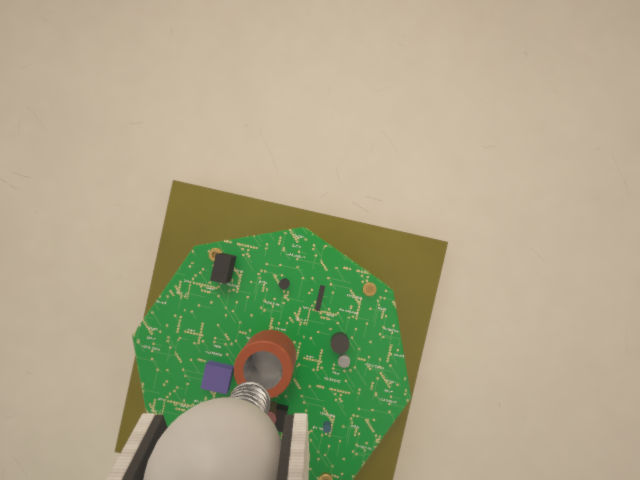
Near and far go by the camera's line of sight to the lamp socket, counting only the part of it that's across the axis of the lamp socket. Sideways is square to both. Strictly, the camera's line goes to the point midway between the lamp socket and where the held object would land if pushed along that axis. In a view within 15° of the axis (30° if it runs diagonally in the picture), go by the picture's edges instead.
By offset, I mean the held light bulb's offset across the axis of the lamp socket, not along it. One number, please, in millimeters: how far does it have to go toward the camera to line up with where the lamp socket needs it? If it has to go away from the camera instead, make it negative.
+6 mm
